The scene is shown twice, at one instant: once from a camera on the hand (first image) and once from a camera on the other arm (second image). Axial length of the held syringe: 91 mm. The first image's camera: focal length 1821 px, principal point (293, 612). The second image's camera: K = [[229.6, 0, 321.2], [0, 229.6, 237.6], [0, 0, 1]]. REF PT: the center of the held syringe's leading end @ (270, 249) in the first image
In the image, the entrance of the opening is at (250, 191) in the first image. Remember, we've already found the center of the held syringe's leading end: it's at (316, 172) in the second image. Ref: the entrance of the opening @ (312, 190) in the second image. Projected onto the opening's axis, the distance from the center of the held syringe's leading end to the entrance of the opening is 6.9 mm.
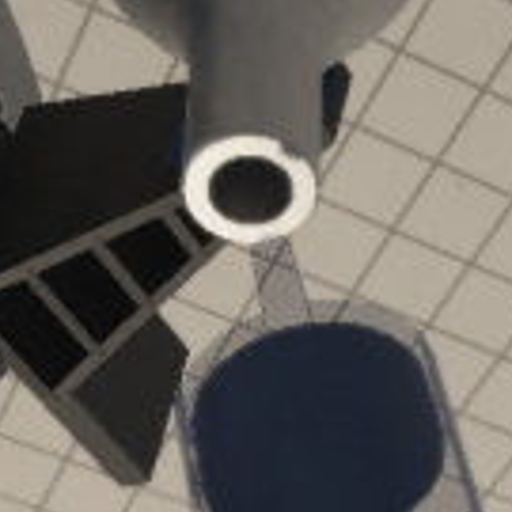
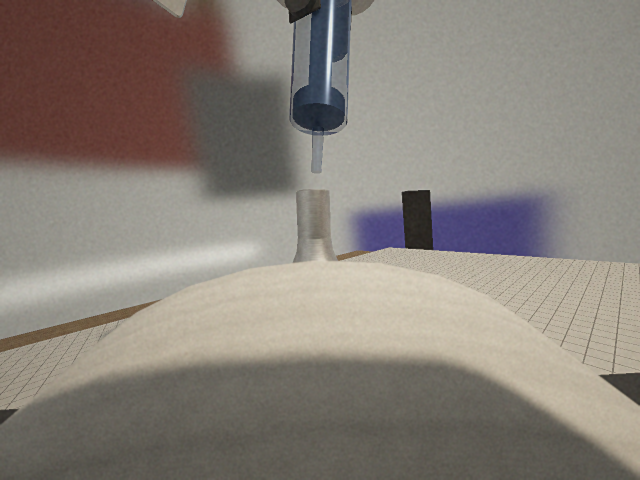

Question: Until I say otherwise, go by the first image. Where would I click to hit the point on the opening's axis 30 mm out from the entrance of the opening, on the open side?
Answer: (242, 432)
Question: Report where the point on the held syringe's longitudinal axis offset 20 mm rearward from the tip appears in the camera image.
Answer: (309, 408)
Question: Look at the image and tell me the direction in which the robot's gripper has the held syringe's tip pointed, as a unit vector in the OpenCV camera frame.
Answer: [-0.16, -0.77, 0.62]
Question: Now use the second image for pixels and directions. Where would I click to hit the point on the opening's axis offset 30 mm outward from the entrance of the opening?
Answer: (309, 104)
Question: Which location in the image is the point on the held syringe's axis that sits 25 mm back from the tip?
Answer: (319, 106)
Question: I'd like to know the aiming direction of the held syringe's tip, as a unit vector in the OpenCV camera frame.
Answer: [-0.04, 1.00, -0.05]
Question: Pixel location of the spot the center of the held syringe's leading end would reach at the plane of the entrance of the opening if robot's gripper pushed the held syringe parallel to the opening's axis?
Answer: (317, 190)
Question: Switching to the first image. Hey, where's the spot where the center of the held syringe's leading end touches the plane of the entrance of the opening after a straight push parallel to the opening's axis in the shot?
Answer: (272, 198)
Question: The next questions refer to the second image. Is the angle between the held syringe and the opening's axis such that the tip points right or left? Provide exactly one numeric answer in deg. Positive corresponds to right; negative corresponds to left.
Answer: -4.3
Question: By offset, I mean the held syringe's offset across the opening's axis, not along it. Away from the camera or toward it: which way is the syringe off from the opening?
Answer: away
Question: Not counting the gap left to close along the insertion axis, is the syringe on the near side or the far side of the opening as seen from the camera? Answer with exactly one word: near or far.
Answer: far
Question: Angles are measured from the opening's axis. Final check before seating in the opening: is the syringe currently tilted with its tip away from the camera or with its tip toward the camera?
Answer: It is tilted with its tip 8.9° toward the camera.
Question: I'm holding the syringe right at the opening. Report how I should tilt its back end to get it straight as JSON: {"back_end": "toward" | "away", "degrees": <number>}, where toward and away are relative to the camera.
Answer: {"back_end": "toward", "degrees": 8.9}
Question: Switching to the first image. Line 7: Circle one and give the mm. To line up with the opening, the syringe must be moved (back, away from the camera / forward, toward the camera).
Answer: Forward, toward the camera, 1 mm
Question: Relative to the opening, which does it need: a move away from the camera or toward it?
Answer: toward
